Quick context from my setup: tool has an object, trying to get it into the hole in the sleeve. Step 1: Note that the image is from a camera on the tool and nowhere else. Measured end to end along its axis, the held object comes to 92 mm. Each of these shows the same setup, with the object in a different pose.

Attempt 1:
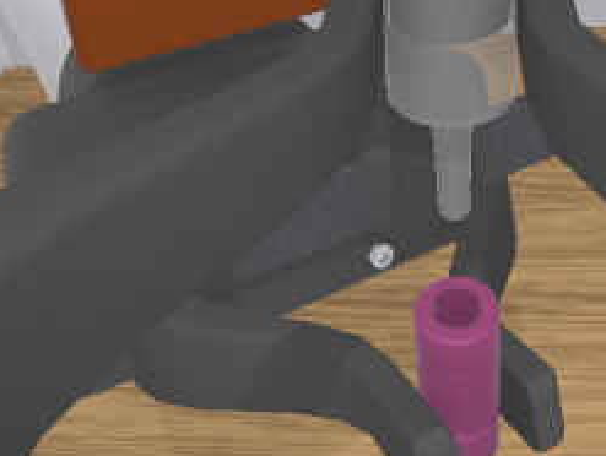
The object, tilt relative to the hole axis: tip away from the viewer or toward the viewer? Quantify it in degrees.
0°

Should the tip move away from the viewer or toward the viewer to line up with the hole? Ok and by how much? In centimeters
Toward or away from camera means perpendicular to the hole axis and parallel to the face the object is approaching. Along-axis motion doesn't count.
0.0 cm

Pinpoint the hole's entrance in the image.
[456, 307]

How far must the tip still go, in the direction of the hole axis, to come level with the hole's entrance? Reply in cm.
1.5 cm

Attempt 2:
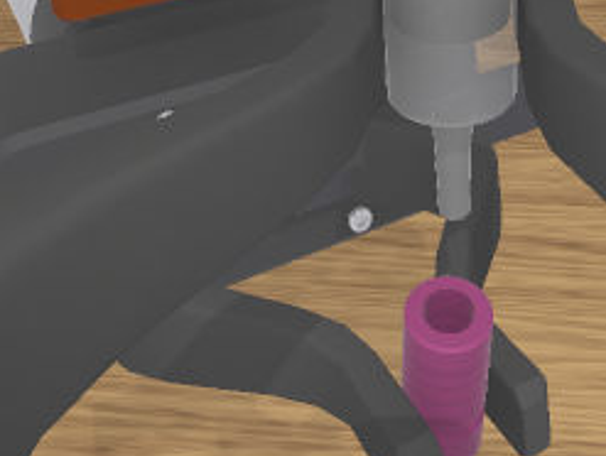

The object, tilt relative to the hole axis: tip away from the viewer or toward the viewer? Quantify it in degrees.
Toward, 4°

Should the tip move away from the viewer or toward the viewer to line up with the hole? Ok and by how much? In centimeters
Toward, 0.5 cm

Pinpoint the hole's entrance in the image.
[448, 310]

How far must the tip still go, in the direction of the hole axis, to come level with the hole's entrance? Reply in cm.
1.1 cm

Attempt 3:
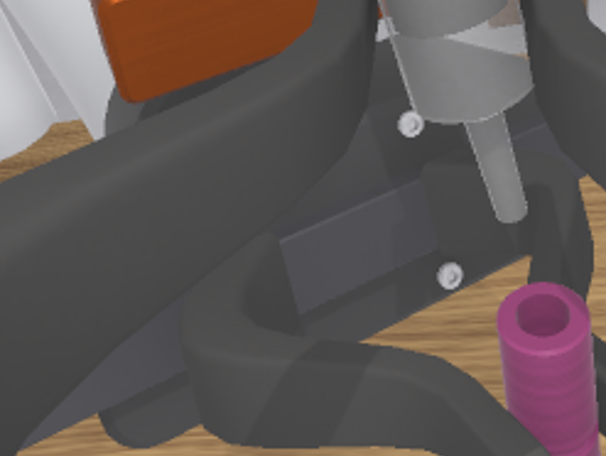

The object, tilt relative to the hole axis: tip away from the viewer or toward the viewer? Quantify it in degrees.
Toward, 3°

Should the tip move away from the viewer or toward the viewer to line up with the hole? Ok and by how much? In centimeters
Toward, 0.4 cm

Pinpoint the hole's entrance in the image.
[542, 314]

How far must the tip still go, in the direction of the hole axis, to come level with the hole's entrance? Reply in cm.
1.1 cm

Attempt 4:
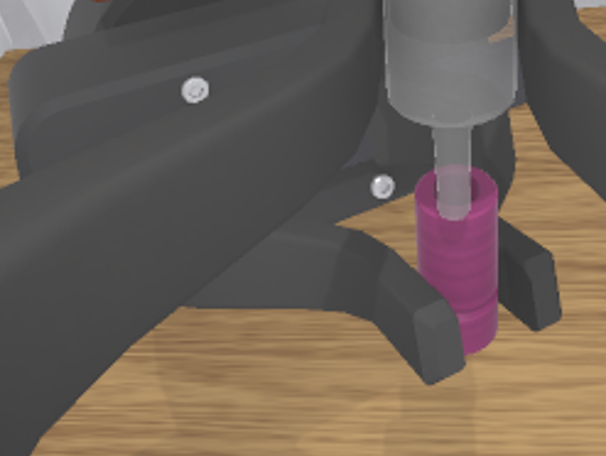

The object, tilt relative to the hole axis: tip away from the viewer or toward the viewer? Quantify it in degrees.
0°

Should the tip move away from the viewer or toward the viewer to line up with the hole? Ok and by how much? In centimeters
Away, 0.7 cm

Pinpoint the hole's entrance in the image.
[456, 189]

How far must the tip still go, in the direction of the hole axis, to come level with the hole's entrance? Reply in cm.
0.3 cm
